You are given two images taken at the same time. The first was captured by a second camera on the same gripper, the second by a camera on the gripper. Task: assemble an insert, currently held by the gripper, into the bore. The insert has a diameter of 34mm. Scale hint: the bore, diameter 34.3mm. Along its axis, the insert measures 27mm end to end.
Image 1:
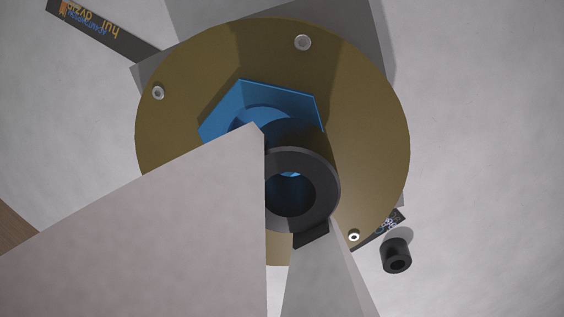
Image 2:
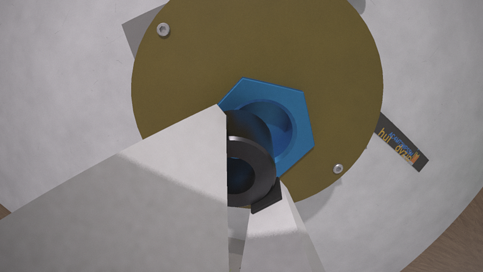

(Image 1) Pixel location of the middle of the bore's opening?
(263, 145)

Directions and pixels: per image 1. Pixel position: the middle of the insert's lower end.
(290, 157)

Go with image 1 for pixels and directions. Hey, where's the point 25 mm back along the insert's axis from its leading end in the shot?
(288, 192)

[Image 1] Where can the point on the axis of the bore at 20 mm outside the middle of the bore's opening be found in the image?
(255, 169)

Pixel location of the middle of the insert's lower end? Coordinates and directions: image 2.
(236, 142)

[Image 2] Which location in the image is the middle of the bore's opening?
(260, 134)

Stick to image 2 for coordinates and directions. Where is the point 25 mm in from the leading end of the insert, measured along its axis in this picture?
(232, 173)

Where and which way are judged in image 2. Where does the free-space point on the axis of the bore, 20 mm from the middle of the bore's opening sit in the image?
(264, 153)

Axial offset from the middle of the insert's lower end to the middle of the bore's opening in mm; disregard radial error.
9.5 mm

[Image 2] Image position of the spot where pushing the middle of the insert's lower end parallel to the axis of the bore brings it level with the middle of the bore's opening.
(236, 134)

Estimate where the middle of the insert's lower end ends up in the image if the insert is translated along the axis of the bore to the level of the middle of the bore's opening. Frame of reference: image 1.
(291, 146)

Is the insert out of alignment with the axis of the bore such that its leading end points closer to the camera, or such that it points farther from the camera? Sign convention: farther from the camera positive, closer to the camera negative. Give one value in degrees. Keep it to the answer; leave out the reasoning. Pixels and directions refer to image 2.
-2

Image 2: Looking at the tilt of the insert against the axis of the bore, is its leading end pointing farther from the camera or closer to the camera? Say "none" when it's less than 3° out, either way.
none

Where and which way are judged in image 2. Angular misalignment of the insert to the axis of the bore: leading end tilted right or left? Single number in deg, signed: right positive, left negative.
3

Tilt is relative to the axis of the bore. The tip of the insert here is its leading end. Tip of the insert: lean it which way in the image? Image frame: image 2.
Left
